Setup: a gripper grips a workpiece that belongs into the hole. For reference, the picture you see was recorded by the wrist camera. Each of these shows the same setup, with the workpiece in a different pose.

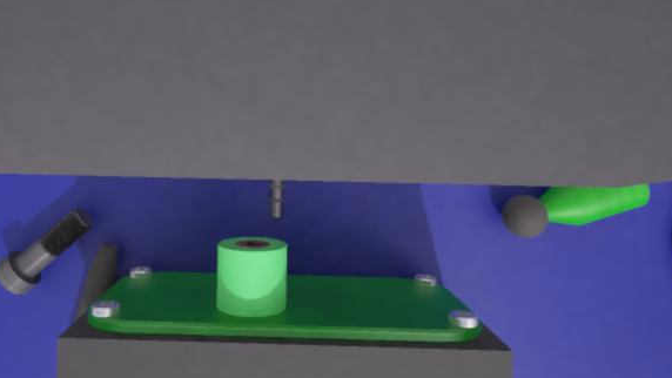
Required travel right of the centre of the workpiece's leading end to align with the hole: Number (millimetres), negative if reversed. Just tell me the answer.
-5.8

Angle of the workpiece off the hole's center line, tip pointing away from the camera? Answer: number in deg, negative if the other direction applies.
4

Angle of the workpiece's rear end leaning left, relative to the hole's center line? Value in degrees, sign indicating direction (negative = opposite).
0

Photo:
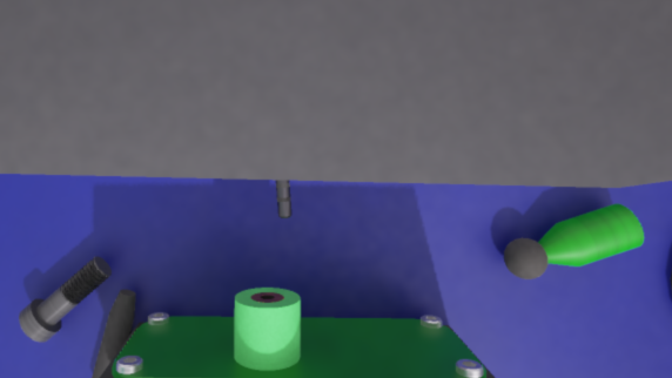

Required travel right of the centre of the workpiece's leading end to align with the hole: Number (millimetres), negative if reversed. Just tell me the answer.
-4.5

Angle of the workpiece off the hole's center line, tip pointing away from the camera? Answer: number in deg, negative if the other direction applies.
0

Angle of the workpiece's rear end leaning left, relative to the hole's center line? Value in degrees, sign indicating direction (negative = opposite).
5

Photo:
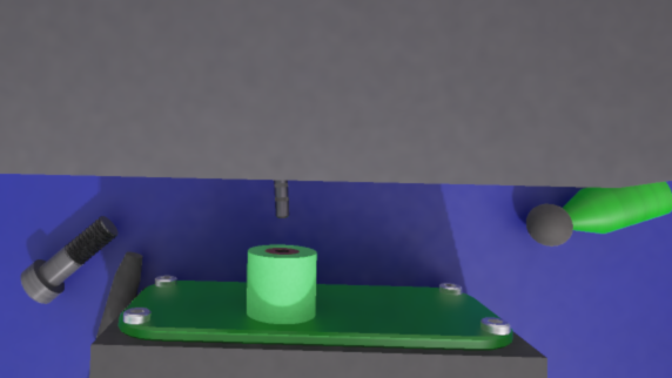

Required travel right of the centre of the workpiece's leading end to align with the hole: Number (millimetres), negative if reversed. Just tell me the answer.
0.1

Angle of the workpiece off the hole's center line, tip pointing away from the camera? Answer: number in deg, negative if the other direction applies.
0

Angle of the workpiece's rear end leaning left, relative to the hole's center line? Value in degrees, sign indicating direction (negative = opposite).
4

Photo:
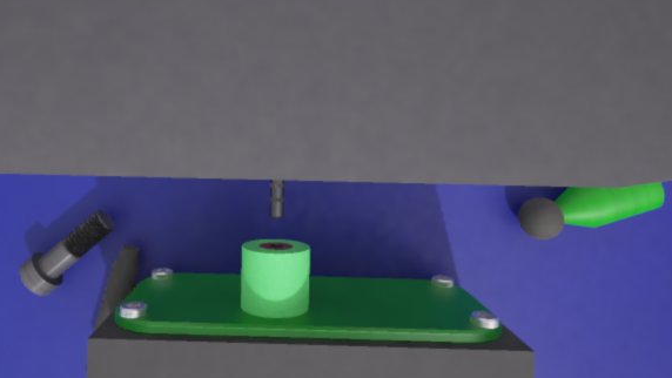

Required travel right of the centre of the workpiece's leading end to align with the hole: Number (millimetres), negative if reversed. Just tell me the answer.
0.0

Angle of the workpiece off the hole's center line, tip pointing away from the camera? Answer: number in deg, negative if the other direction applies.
0

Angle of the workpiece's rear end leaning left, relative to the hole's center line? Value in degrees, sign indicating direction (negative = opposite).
0

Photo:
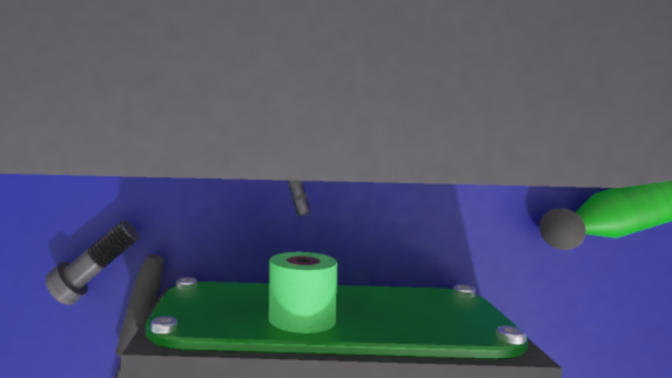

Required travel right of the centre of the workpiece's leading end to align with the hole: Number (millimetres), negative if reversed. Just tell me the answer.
0.0

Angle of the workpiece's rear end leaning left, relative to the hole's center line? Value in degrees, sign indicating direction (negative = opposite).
18

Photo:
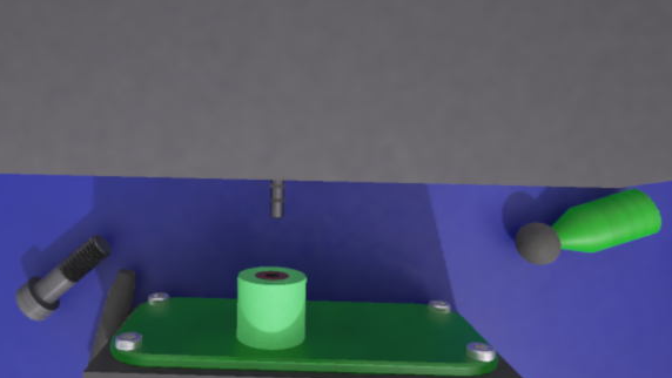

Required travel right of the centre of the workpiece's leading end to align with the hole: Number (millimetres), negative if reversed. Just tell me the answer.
-0.9

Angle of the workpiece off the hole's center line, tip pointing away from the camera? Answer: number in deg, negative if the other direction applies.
3

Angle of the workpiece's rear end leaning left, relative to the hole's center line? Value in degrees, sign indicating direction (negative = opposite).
0

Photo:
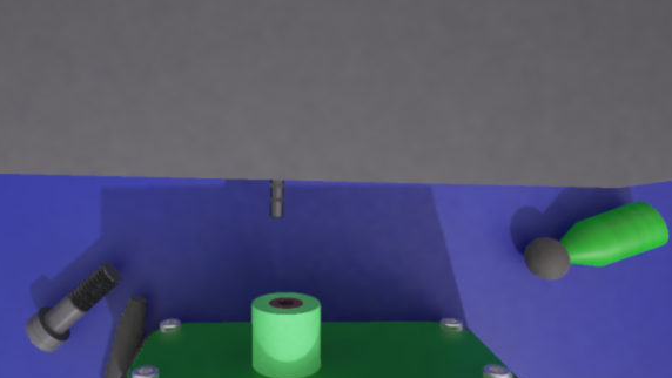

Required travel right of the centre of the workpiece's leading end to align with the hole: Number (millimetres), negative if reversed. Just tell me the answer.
2.2

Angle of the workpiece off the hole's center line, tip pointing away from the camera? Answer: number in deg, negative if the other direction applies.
0

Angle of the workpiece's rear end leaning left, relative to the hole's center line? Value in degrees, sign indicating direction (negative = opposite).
-2

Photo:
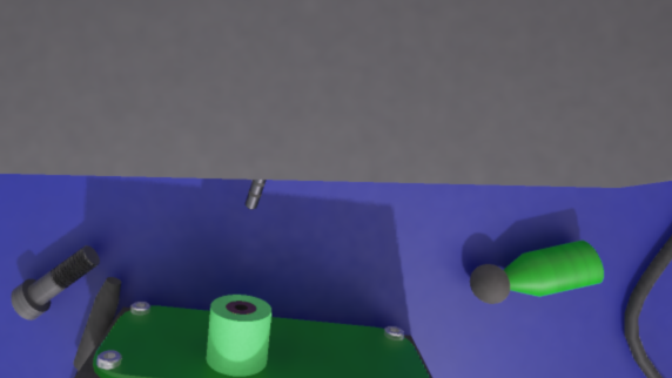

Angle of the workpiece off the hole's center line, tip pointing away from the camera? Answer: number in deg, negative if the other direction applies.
19

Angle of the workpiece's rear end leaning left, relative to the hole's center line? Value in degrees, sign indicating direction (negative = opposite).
-12
